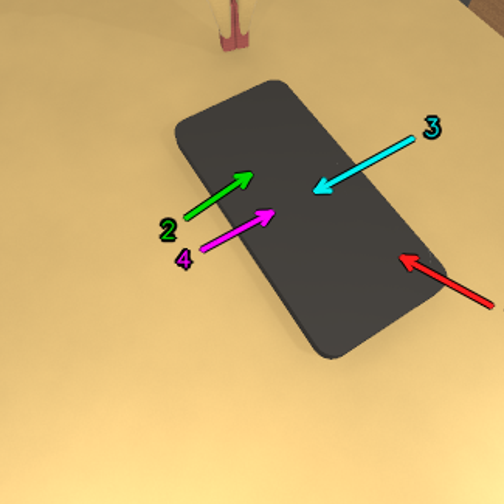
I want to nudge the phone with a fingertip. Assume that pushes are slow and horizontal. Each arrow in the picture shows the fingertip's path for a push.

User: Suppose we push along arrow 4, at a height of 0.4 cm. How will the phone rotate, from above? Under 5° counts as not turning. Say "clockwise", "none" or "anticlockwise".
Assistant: none
